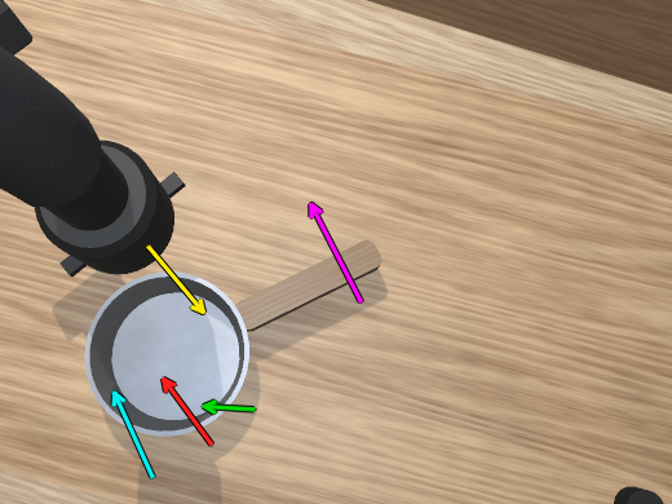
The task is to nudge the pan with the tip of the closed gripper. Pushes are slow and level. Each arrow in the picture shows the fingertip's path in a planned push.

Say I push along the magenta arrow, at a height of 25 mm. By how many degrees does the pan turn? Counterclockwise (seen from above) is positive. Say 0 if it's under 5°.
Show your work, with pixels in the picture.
The push goes from [360, 301] to [311, 204].
In the picture, it goes mostly up.
The center of mass is at [187, 348]. Projected to the push's height, it's at [183, 346].
The push's line passes right of the center of mass.
Pushing up, right of the center of mass, turns it counterclockwise.
Answer: 27
